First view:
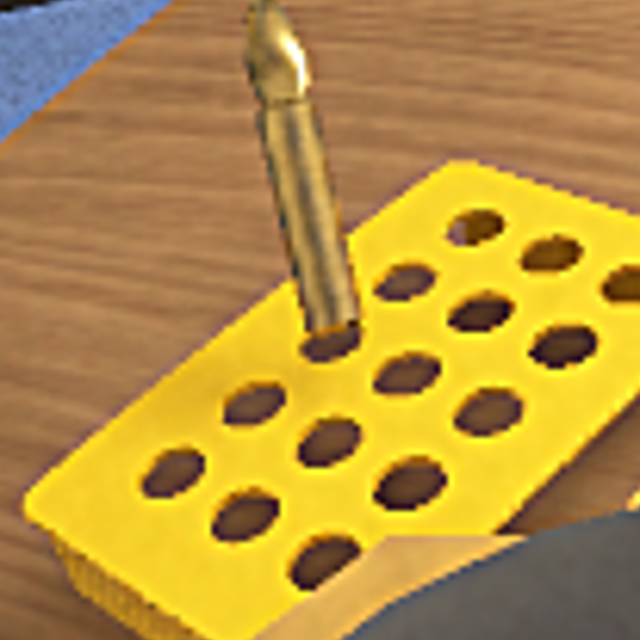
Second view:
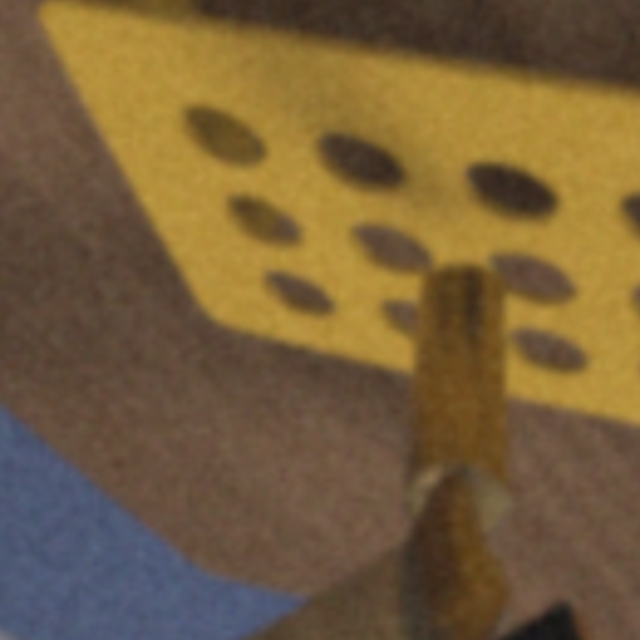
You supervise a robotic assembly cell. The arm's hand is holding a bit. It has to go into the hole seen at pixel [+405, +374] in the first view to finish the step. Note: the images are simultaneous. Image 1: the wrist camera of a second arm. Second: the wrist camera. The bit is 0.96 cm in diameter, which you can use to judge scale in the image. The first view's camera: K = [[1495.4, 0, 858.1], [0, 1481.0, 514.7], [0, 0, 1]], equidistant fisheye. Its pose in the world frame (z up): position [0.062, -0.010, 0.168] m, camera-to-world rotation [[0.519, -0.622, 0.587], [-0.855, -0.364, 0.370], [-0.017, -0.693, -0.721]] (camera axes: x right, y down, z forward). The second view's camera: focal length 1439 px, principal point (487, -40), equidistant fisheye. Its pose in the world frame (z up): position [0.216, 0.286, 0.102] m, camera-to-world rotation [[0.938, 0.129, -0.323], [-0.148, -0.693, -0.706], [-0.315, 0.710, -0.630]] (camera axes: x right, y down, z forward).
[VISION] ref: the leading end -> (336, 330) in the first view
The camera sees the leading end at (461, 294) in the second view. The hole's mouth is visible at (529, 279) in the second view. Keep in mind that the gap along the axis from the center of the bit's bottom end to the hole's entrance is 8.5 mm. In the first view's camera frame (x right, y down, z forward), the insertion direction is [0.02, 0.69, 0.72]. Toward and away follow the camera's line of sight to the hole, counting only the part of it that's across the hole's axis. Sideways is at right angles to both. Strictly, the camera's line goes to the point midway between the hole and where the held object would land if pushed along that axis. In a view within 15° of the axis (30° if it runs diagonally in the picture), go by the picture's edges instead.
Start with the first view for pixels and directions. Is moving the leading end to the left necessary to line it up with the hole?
No
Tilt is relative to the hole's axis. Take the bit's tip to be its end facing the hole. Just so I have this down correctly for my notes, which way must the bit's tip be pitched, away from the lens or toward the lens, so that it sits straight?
Away
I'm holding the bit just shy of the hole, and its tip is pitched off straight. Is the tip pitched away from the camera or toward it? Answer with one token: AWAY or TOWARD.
TOWARD
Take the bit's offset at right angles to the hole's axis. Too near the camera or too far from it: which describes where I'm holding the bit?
Too far from it.
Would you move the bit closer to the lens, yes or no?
Yes
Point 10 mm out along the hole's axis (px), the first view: (392, 324)
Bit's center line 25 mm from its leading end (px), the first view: (300, 174)
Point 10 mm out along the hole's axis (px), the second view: (503, 351)
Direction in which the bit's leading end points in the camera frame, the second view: [0.00, -0.33, 0.94]
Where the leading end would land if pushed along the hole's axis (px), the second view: (485, 232)
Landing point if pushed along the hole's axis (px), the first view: (349, 371)
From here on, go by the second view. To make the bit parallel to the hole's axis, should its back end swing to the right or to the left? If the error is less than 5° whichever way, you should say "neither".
Left
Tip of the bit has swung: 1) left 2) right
1
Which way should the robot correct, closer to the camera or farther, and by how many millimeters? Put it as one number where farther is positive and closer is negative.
+7.2 mm
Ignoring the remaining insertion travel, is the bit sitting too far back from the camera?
No.
